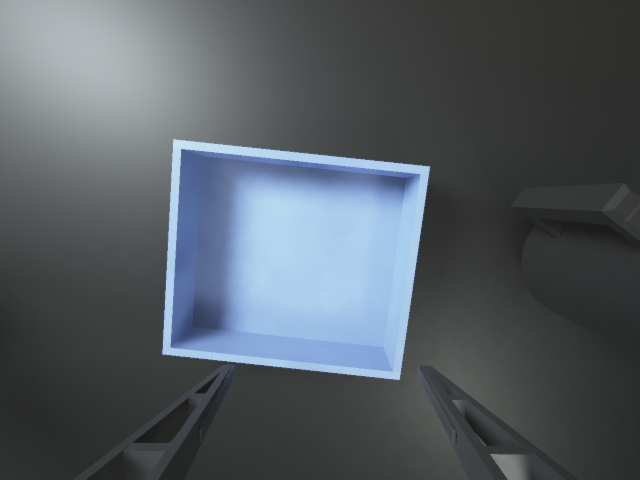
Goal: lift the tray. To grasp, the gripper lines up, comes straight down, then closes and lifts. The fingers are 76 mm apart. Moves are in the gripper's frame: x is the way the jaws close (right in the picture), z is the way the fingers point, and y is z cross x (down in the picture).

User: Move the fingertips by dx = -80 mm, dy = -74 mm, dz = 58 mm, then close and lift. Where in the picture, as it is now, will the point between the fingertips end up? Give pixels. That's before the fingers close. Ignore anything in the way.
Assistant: (183, 193)

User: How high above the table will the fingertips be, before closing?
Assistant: 9 mm

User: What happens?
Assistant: It's held firmly, and lifts cleanly.
